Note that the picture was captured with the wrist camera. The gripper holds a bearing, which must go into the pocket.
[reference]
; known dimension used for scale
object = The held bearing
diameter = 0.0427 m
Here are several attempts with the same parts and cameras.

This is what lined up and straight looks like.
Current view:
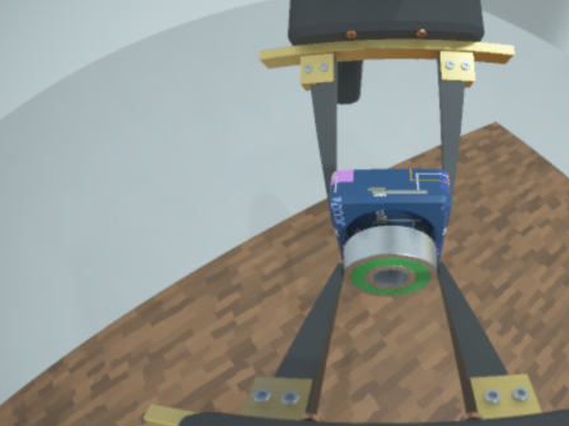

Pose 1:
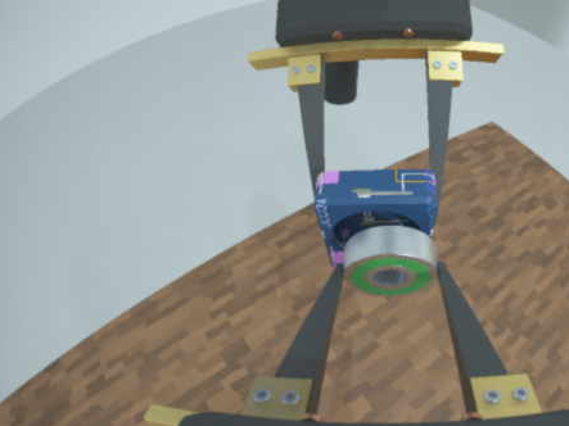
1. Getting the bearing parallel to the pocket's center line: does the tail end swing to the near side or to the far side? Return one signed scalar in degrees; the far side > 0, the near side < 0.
0.0
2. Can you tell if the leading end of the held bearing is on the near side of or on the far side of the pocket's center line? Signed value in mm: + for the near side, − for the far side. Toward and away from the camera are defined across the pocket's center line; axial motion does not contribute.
0
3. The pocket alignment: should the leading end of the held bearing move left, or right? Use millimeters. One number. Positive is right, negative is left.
-6

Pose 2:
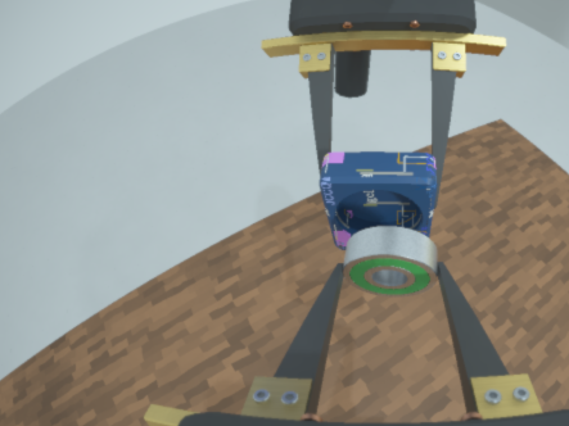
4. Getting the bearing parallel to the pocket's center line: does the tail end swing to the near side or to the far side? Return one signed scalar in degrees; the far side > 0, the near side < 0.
-0.6
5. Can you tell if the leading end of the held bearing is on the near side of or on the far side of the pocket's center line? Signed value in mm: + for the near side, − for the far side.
0
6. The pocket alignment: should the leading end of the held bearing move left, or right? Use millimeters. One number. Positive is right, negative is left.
-7

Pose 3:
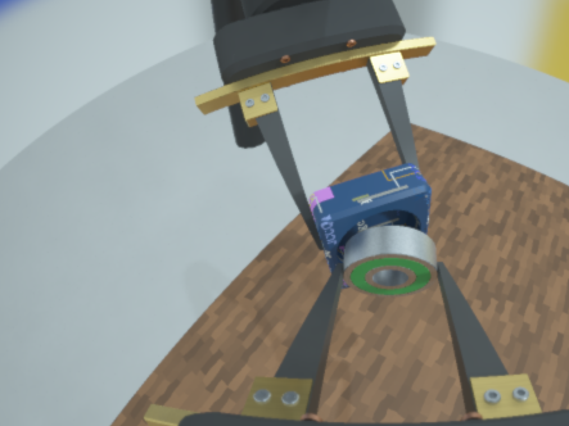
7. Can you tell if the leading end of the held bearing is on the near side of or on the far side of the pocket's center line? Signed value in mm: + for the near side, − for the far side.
2
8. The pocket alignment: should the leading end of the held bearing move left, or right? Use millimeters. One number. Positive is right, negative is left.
-2

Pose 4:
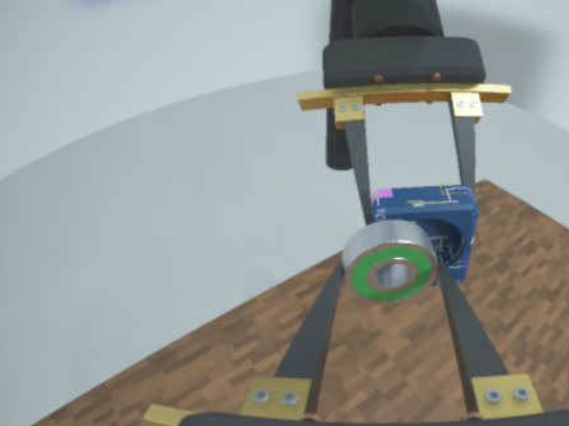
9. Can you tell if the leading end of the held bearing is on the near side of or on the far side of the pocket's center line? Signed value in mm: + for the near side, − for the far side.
16
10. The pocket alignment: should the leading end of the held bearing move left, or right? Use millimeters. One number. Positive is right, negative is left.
19

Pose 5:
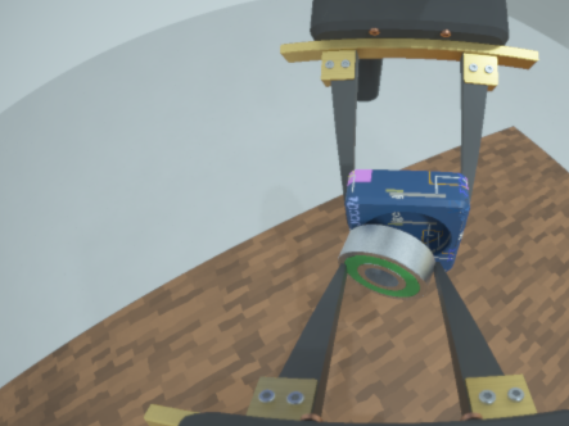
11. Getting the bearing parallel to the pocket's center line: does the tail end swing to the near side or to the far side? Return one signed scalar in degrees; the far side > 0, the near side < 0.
-1.3
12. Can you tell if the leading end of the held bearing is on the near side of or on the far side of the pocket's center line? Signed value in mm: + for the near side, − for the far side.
-1
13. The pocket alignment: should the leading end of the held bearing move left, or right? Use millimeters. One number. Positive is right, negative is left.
6

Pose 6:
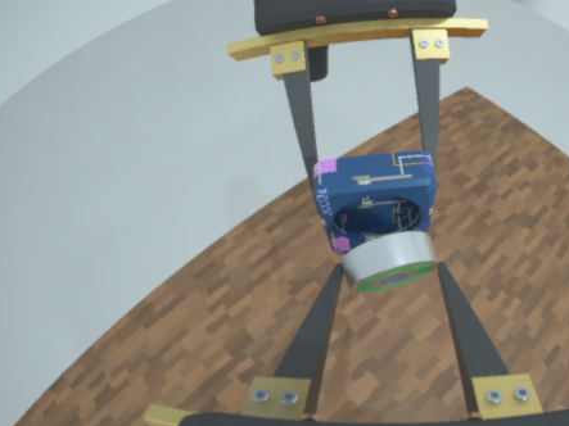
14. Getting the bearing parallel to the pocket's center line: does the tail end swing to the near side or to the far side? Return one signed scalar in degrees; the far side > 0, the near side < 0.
-8.9
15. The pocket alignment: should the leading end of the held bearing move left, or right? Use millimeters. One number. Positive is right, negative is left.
-2

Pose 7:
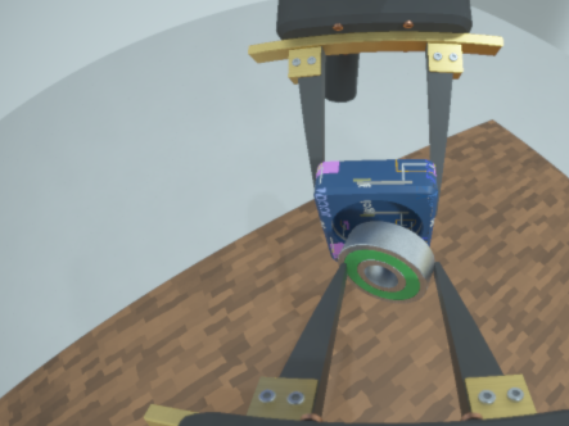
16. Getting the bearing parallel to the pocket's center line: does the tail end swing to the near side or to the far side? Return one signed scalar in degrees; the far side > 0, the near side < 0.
6.6
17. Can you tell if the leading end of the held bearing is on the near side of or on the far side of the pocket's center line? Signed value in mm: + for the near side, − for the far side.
-4
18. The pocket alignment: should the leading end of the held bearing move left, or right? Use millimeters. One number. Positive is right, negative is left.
-7
